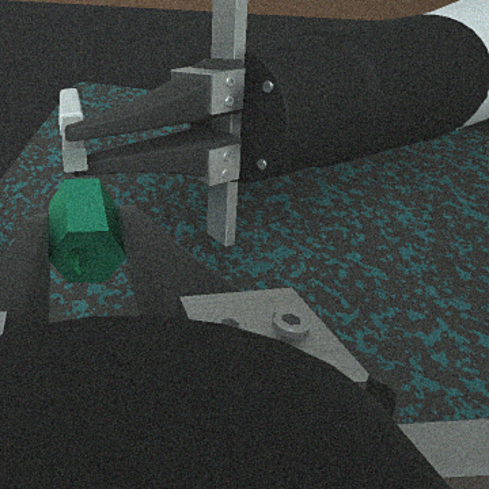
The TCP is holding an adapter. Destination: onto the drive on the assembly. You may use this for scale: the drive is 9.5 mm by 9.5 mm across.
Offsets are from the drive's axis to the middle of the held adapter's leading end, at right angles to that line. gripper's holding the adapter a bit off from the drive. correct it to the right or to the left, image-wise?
to the left

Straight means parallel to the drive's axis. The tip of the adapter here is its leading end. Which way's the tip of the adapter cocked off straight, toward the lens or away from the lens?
Toward

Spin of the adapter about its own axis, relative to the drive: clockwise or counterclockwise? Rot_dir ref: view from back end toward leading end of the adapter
Counterclockwise

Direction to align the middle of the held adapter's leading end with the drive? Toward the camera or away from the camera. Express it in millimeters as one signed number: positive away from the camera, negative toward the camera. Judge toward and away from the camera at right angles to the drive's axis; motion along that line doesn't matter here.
-4.8

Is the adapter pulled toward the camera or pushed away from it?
pushed

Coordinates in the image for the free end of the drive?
(74, 160)

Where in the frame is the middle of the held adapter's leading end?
(81, 202)

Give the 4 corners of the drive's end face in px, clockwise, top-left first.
(61, 150), (85, 147), (87, 170), (64, 172)

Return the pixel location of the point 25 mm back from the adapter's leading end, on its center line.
(87, 255)

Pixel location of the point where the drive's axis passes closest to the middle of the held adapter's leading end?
(77, 189)

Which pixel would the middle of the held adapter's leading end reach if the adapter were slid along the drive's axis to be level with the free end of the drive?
(78, 171)
